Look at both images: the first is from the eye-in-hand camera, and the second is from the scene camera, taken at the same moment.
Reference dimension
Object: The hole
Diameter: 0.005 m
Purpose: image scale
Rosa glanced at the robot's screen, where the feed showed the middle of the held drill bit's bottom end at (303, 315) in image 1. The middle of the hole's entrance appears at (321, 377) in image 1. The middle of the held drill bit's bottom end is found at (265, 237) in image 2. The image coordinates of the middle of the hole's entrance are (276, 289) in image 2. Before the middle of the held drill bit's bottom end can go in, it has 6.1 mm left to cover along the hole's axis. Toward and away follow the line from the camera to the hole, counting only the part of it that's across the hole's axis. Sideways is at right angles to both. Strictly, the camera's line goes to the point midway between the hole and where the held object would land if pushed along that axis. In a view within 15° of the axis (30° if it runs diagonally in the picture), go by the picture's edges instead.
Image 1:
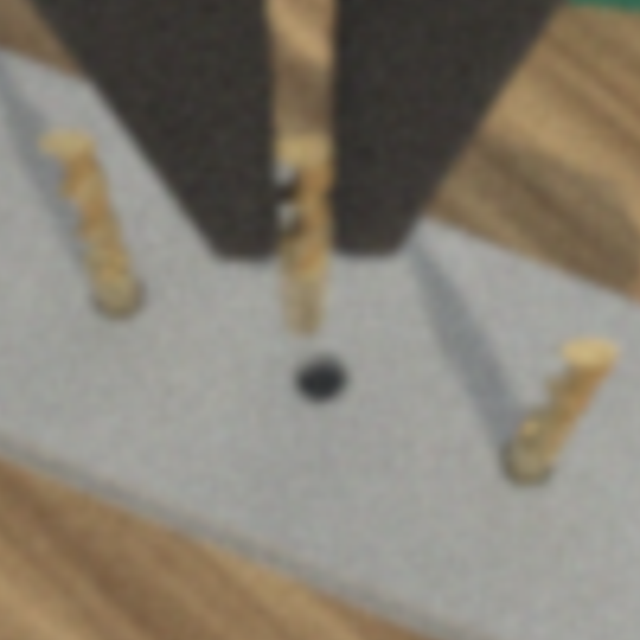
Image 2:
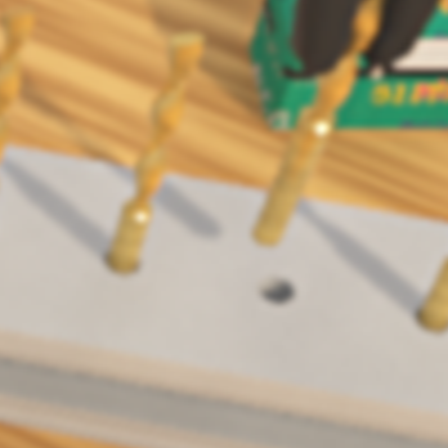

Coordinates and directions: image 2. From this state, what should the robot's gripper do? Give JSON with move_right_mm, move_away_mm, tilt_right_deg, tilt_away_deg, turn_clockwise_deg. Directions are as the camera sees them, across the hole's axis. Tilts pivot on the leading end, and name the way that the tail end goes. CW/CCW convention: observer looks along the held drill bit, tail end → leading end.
{"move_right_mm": 3.6, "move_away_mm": -2.8, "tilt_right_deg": -3, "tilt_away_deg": 4, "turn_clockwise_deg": 0}
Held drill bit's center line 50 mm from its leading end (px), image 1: (305, 165)
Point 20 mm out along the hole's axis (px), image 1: (322, 319)
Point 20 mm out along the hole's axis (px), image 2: (315, 185)
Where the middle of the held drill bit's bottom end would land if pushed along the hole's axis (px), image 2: (254, 268)
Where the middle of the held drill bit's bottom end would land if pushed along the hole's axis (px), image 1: (303, 332)
